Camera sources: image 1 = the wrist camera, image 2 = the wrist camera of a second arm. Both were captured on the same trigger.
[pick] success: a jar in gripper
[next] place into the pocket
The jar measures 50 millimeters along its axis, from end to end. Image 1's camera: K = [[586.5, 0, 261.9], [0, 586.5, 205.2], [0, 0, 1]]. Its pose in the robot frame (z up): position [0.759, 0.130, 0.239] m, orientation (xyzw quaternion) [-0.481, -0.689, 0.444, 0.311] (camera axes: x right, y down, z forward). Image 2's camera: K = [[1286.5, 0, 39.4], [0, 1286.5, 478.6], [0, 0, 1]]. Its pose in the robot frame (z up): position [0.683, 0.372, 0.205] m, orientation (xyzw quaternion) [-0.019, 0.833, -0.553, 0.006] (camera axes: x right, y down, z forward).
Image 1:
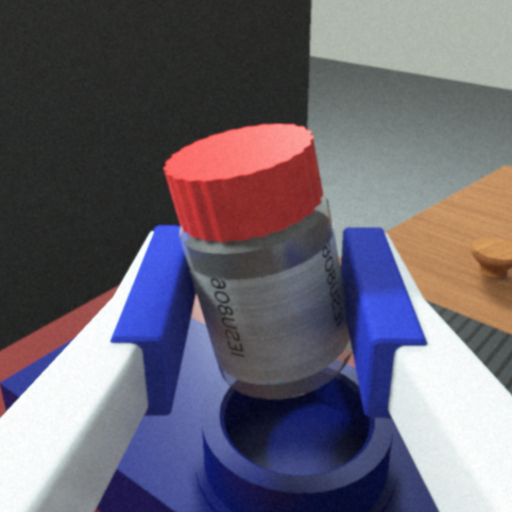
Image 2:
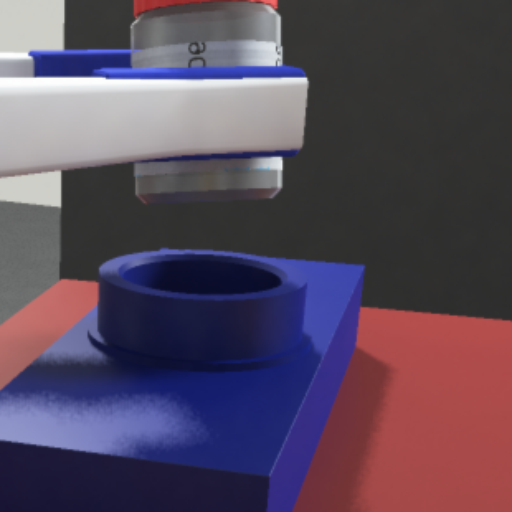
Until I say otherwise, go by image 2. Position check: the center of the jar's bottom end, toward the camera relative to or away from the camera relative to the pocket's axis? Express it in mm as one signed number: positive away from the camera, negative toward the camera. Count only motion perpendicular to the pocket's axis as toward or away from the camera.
+2.9
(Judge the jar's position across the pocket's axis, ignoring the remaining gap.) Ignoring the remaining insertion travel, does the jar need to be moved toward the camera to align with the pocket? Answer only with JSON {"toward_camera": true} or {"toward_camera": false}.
{"toward_camera": true}
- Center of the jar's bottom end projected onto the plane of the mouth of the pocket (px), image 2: [204, 269]
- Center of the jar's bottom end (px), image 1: [286, 356]
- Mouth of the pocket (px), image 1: [296, 411]
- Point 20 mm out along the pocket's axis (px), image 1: [298, 341]
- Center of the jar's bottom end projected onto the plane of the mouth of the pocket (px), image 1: [285, 406]
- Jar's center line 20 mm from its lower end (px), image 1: [269, 281]
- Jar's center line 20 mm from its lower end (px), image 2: [206, 102]
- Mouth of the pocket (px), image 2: [202, 273]
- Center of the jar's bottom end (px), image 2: [208, 201]
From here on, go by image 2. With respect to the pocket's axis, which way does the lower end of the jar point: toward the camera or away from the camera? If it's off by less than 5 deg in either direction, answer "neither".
Toward
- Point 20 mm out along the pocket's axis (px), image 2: [208, 178]
